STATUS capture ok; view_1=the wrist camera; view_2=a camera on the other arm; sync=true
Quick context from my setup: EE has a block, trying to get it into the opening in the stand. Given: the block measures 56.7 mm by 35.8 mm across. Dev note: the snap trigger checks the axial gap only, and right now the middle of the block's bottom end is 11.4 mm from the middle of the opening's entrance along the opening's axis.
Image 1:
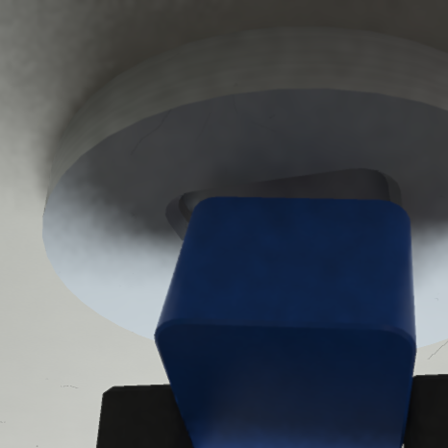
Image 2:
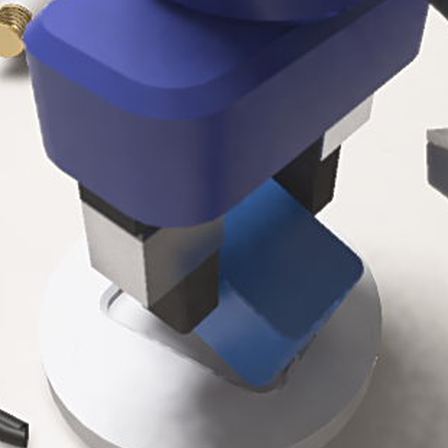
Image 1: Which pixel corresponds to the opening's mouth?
(309, 273)
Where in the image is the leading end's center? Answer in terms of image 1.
(306, 317)
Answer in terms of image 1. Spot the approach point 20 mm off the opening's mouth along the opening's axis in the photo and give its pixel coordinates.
(311, 364)
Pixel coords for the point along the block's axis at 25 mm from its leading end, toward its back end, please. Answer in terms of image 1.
(295, 428)
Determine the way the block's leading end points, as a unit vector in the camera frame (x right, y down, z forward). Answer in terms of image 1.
[0.06, -0.77, 0.64]
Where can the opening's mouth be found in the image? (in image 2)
(215, 303)
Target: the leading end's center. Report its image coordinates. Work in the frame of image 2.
(225, 282)
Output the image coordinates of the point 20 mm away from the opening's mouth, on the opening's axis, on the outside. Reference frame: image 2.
(215, 258)
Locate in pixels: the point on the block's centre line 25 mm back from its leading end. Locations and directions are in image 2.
(251, 233)
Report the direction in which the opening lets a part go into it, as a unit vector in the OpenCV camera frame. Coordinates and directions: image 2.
[-0.07, 0.77, 0.64]
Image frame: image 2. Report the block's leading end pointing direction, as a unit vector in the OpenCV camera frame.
[-0.35, 0.65, 0.68]
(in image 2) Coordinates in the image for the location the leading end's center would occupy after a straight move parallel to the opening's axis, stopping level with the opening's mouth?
(224, 307)
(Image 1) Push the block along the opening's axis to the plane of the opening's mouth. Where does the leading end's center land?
(305, 266)
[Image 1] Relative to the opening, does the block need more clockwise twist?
No.
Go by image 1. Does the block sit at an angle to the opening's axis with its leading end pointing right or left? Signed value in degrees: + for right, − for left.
5
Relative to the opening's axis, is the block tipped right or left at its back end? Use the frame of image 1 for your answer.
left
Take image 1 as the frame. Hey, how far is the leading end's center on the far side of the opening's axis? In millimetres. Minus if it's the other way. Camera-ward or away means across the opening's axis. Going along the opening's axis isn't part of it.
-3.0
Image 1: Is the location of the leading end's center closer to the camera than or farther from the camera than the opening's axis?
closer
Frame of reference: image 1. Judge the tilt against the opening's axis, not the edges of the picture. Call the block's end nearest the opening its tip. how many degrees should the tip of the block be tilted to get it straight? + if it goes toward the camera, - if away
+17°
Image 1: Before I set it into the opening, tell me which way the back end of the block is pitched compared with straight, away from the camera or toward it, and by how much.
Toward the camera by 17°
